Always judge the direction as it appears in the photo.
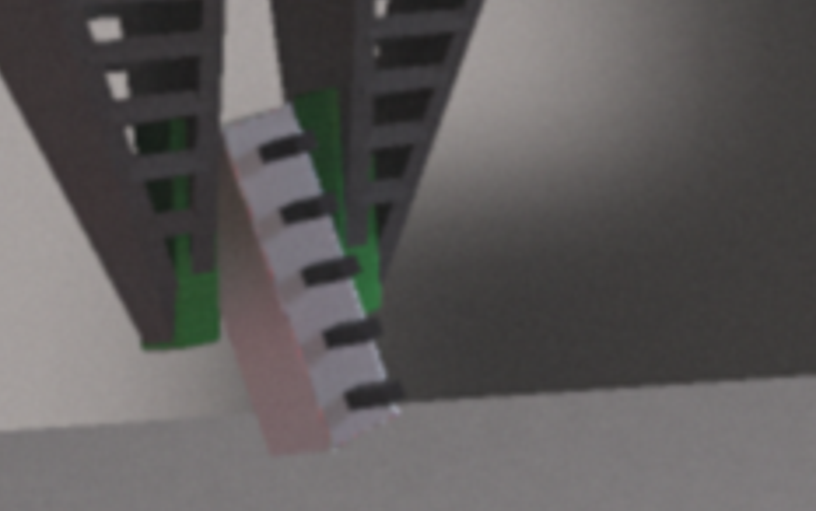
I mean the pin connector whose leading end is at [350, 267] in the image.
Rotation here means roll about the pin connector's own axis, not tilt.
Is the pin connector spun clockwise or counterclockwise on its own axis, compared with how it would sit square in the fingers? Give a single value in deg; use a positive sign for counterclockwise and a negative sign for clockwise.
15
